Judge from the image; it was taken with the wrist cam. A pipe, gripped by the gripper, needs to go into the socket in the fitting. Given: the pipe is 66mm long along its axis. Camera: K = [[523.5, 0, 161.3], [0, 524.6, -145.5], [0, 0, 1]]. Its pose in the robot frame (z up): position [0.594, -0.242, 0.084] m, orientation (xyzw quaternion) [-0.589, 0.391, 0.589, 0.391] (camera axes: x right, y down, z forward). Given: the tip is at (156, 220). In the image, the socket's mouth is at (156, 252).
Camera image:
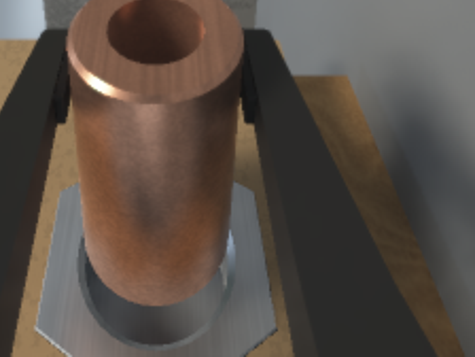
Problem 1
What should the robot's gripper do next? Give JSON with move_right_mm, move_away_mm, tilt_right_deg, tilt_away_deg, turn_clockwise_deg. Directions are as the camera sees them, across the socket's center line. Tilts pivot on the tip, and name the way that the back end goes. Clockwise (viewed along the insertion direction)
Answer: {"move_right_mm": 0.0, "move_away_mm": -0.1, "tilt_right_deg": 0, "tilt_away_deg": 0, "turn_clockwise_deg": 0}

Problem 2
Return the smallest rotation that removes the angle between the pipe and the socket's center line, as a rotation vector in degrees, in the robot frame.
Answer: [0, 0, 0]

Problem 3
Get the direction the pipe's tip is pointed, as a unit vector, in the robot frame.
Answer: [-1.00, 0.00, 0.00]

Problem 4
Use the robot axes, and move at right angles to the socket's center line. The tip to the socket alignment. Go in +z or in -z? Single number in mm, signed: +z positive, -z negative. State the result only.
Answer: 0.0

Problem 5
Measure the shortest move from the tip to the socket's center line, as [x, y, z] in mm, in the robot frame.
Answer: [0.0, -0.1, 0.0]

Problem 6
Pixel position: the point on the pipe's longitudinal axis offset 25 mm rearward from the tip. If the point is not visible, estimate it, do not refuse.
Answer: (156, 156)

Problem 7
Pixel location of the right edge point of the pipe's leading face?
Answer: (228, 219)

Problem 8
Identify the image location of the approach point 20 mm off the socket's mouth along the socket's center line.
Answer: (156, 205)

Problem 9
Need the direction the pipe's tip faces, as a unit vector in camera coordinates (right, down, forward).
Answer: [0.00, 0.92, 0.39]

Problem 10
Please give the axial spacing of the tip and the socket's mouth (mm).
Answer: 13.4

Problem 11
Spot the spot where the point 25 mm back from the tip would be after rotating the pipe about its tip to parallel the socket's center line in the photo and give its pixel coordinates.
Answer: (156, 156)

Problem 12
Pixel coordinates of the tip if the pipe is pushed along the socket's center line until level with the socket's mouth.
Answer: (156, 251)

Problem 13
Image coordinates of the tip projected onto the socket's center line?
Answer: (156, 221)

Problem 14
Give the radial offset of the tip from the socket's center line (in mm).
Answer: 0.1
